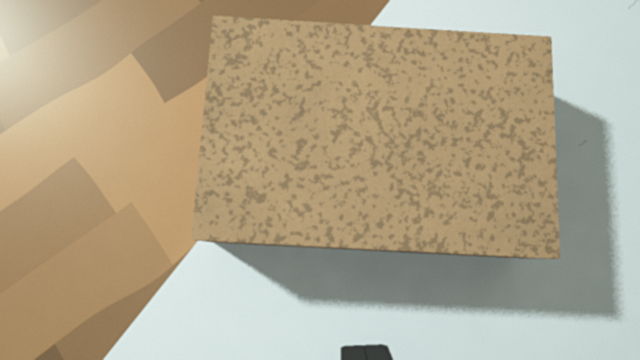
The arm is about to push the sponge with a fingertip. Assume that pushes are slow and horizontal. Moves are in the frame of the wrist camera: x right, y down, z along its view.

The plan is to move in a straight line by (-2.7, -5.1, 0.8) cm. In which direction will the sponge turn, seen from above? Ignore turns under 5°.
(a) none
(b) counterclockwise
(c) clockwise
c

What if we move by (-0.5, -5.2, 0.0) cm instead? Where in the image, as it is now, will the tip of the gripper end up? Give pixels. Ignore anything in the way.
(345, 164)

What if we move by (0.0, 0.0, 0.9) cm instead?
(360, 339)
